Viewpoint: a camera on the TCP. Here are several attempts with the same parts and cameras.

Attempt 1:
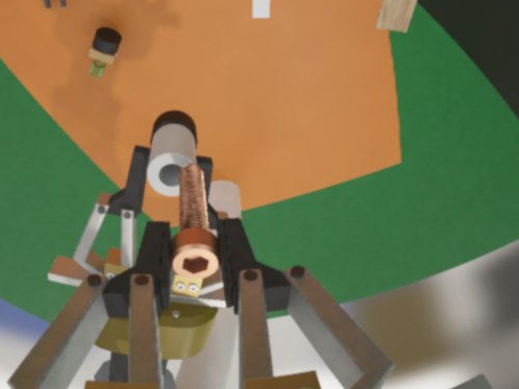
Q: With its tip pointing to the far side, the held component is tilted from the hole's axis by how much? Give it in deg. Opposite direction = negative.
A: -2
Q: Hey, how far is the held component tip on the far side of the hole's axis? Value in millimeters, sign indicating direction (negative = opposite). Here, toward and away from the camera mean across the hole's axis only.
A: -2
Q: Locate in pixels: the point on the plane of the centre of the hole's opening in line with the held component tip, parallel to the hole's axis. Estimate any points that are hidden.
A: [190, 172]

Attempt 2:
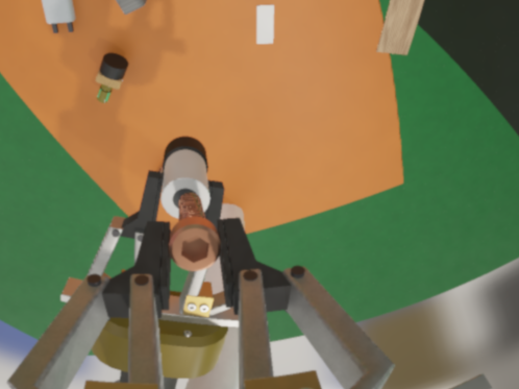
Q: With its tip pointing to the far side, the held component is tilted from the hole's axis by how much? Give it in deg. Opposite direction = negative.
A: 15
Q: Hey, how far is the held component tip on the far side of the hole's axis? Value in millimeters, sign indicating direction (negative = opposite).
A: 0
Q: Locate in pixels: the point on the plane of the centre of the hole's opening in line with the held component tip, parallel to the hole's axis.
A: [190, 200]

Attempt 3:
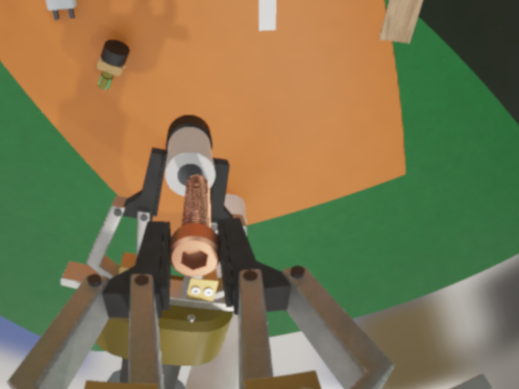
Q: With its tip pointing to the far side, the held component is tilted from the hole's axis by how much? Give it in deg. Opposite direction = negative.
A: 3
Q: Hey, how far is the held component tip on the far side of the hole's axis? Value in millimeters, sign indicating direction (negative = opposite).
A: 5
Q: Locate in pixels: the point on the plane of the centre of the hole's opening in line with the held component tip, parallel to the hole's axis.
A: [197, 183]

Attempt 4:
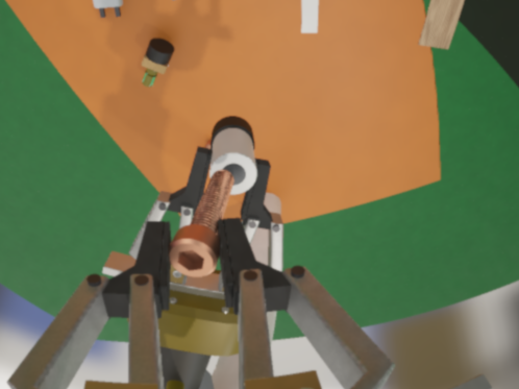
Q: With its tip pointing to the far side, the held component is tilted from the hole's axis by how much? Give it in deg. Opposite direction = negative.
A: 0
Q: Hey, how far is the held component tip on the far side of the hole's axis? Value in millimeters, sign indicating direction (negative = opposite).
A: -4
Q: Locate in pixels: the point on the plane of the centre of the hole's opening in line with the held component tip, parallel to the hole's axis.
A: [223, 168]

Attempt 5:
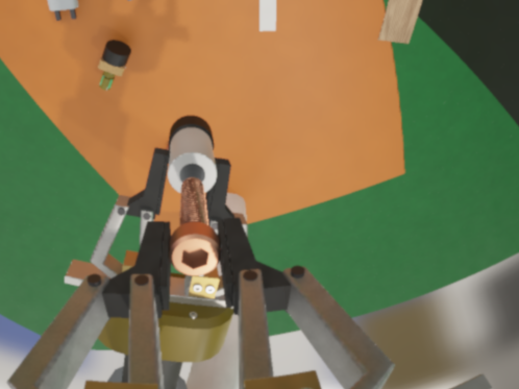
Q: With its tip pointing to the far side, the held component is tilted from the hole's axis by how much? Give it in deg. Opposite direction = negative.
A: 5
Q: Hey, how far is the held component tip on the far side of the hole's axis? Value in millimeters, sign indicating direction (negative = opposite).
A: 4
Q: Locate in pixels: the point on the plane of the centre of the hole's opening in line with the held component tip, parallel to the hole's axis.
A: [192, 182]

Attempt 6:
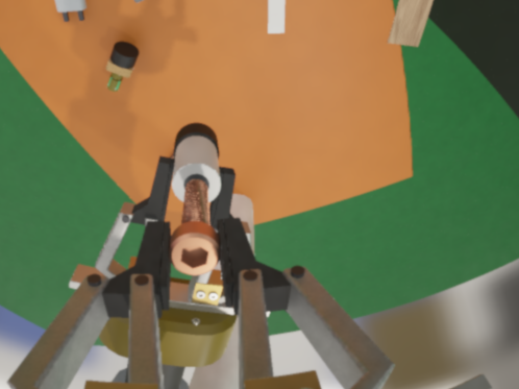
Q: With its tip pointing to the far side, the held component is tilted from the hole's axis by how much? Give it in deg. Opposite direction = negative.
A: 7
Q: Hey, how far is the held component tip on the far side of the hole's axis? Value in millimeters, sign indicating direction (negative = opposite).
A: 0
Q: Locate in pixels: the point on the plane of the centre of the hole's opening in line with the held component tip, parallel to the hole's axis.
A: [196, 185]

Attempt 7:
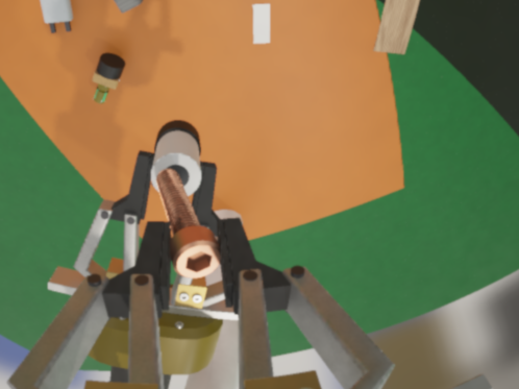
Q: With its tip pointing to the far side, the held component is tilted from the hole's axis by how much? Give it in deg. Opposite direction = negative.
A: -5
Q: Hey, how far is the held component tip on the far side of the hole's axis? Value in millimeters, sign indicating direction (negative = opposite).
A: 1
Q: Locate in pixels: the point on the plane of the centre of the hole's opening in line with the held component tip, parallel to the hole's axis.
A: [167, 177]

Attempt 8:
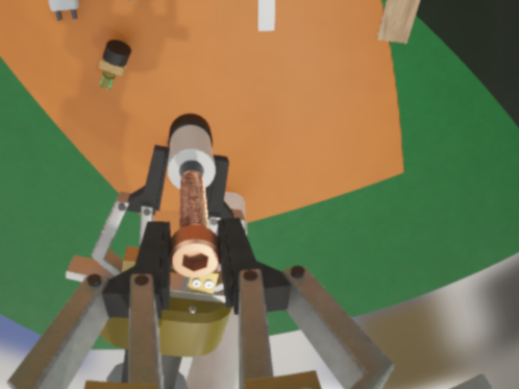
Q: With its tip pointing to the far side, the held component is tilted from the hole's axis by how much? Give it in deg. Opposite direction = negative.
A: 0
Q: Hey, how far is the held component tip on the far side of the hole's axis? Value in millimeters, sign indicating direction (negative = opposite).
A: 0
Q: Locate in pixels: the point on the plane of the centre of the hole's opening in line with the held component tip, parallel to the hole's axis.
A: [191, 171]
